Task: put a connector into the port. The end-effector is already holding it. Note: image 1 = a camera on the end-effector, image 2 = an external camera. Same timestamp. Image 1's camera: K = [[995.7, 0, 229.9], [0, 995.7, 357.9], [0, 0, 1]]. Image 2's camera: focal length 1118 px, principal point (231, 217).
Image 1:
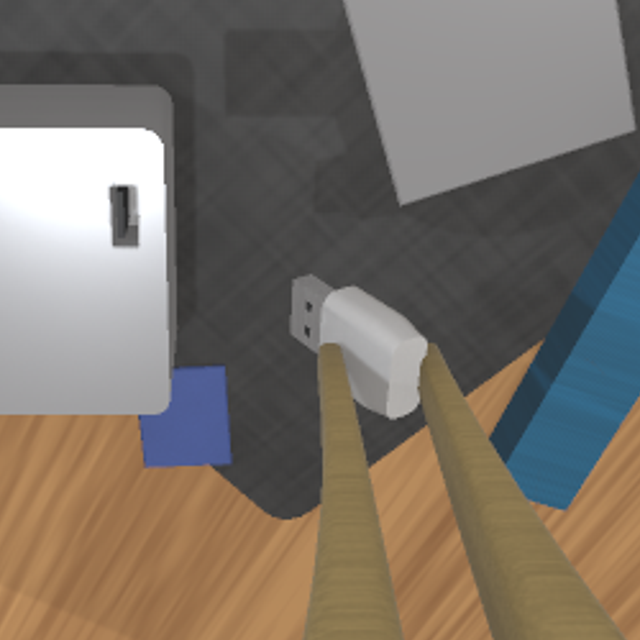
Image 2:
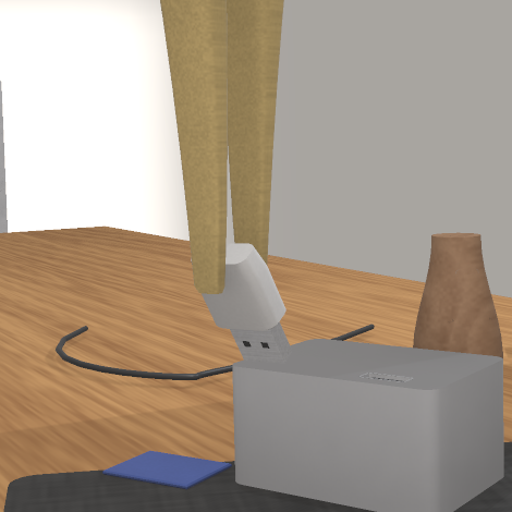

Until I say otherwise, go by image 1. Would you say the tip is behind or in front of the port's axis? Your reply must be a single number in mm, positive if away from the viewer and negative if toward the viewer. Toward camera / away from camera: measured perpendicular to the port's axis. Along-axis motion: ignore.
12
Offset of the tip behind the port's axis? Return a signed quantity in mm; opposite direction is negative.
12
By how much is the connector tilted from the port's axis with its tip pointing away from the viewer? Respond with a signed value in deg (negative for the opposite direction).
-1
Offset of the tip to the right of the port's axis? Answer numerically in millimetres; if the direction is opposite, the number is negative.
35
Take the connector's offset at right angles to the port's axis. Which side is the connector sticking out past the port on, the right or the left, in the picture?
right
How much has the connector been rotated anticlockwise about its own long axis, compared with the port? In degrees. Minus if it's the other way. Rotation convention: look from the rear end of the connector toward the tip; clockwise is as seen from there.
0
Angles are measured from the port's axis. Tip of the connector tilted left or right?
Left
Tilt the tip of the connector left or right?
Right
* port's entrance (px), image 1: (124, 217)
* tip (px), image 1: (300, 304)
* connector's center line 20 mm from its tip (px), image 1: (365, 349)
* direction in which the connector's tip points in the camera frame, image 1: [-0.53, -0.44, 0.73]
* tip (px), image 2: (268, 356)
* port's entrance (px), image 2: (386, 377)
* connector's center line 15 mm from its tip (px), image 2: (246, 308)
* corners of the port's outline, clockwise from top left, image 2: (360, 376), (369, 373), (412, 378), (403, 382)
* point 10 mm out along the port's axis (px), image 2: (385, 339)
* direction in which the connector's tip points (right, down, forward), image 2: [0.35, 0.81, 0.47]
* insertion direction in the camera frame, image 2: [0.03, 1.00, 0.08]
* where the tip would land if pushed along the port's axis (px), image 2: (269, 398)
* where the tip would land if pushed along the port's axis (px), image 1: (297, 281)
